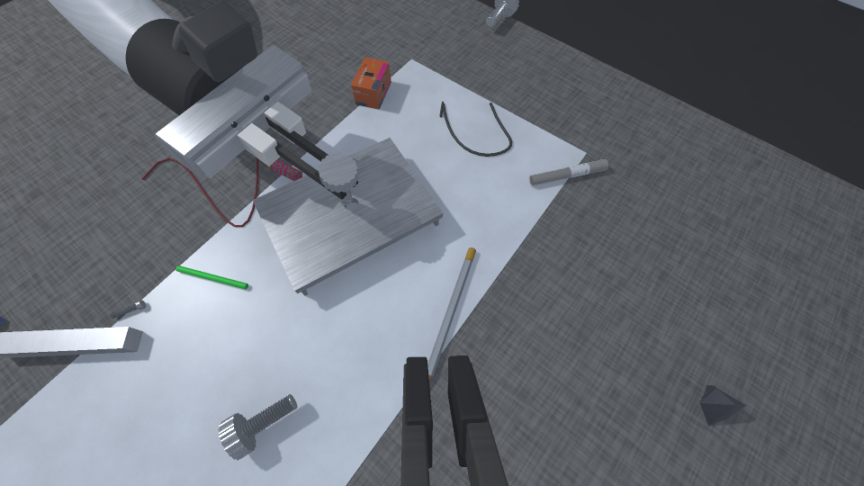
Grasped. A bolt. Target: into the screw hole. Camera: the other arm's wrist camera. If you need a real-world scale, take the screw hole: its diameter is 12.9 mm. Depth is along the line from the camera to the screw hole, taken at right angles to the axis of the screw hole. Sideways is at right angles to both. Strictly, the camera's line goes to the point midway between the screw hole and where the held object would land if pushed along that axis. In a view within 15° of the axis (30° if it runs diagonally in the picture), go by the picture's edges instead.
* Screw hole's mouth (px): (351, 204)
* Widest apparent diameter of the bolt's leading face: 14 px
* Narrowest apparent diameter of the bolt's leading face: 12 px
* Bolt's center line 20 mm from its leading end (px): (342, 187)
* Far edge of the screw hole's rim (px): (349, 198)
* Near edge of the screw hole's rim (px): (353, 209)
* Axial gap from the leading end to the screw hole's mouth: 10 mm
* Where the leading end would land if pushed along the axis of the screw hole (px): (347, 205)
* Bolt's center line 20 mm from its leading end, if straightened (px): (340, 186)

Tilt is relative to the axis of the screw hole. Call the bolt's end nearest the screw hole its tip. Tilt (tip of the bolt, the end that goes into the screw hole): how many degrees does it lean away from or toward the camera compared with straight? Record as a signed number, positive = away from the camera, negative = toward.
5°

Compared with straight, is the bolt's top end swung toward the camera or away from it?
The top end is swung toward the camera.

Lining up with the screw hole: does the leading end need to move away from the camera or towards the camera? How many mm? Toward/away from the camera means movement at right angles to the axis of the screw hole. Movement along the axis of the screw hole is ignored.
0 mm

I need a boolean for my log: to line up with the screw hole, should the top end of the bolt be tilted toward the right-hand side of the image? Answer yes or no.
no
